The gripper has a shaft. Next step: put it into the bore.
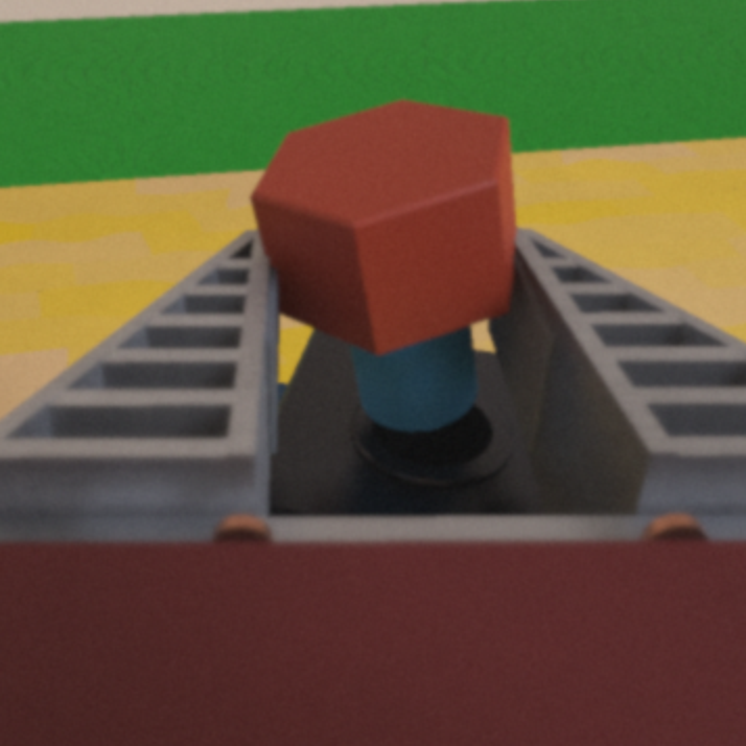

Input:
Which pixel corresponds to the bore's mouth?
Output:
(431, 426)
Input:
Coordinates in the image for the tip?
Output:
(420, 400)
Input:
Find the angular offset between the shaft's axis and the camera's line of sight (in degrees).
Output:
49°
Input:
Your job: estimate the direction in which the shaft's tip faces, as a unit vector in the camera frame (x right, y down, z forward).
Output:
[0.19, 0.83, 0.53]
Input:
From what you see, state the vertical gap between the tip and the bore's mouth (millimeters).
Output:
3.5 mm
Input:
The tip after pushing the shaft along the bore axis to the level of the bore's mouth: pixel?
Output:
(418, 419)
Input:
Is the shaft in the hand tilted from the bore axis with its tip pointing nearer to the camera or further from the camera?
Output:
Further
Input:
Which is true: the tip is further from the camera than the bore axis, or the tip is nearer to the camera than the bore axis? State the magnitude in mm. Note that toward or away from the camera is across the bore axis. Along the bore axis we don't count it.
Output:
Further, 1.2 mm
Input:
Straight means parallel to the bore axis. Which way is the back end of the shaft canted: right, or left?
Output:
It's canted left.
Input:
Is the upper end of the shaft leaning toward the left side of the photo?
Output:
Yes
